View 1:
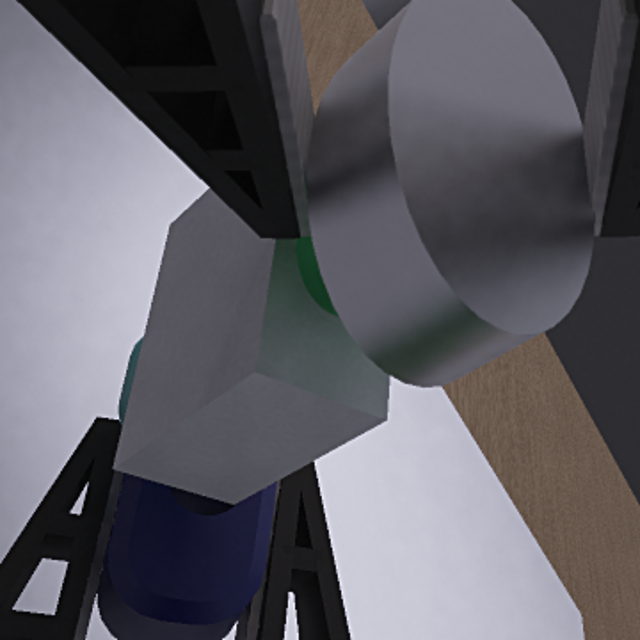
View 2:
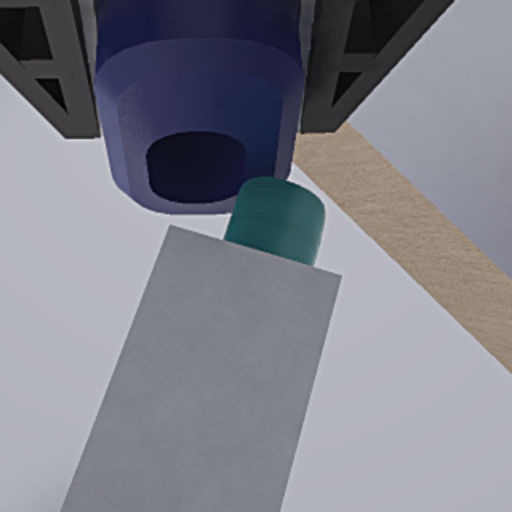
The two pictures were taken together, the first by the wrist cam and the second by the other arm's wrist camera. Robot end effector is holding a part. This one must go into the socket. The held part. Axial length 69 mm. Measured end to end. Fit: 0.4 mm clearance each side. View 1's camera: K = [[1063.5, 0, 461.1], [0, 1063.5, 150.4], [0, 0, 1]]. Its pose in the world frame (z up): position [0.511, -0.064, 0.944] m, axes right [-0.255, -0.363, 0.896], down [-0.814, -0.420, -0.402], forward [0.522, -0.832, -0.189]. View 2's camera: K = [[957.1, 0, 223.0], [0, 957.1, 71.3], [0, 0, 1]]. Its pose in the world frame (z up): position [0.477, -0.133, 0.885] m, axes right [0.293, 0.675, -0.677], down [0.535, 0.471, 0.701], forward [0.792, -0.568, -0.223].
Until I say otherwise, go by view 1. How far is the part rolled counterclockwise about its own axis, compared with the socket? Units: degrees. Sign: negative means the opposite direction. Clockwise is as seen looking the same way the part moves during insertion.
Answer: 1
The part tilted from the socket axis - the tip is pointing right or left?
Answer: left
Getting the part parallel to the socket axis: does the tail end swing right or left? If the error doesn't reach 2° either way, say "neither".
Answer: left
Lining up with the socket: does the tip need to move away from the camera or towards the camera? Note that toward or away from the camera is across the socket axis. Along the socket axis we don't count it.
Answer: towards
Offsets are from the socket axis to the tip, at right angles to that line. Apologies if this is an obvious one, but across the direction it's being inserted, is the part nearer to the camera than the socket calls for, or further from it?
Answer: further
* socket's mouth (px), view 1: (212, 453)
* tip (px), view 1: (155, 390)
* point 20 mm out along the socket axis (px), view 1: (242, 385)
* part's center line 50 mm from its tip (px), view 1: (376, 227)
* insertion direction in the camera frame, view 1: [-0.35, 0.61, 0.71]
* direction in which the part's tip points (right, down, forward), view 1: [-0.64, 0.48, 0.60]
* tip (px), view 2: (282, 212)
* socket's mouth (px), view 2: (197, 170)
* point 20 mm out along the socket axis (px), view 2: (200, 362)
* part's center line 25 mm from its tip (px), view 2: (211, 440)
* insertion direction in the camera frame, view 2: [-0.03, -0.84, 0.54]
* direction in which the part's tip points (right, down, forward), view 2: [0.30, -0.79, 0.53]
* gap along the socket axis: 2.2 mm
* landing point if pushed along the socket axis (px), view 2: (281, 194)
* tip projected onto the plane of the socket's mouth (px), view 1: (153, 397)
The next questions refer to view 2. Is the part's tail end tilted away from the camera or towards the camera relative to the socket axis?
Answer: towards
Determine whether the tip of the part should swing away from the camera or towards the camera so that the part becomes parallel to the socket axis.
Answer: towards
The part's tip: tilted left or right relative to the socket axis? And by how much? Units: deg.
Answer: right, 19°
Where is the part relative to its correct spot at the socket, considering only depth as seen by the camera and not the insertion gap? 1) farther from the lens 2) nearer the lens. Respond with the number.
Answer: 1
